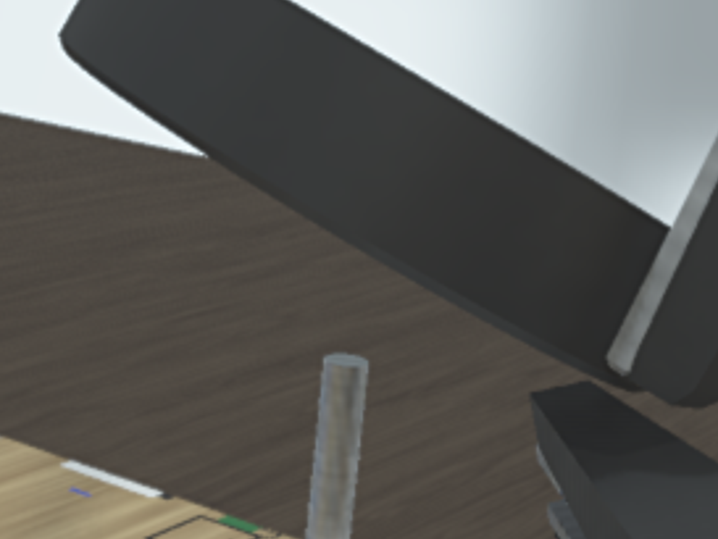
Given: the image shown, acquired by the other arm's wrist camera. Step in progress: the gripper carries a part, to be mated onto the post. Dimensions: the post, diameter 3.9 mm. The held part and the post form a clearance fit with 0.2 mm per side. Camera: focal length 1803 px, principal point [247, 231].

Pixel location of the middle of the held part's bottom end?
[350, 214]
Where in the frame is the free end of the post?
[346, 360]
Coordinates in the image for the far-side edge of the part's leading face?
[340, 187]
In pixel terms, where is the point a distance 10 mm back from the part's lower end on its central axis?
[418, 103]
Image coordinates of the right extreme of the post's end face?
[368, 362]
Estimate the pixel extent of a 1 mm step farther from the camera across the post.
3.1
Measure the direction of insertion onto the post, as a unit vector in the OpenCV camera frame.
[-0.09, 0.97, 0.21]
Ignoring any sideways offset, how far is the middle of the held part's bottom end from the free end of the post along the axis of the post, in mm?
16 mm
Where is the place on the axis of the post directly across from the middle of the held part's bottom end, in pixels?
[365, 177]
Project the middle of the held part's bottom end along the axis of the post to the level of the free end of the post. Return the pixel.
[330, 418]
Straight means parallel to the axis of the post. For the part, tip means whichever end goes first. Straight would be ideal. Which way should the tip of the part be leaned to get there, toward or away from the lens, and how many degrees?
Away from the lens, 7.5°
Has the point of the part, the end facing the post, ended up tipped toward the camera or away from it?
Toward the camera
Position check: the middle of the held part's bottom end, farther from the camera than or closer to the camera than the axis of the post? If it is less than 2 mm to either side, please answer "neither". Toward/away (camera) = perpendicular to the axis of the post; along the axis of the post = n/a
closer
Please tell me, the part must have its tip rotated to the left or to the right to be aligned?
To the right.
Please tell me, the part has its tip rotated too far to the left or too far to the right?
Too far to the left.
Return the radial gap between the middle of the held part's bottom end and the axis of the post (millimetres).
17 mm
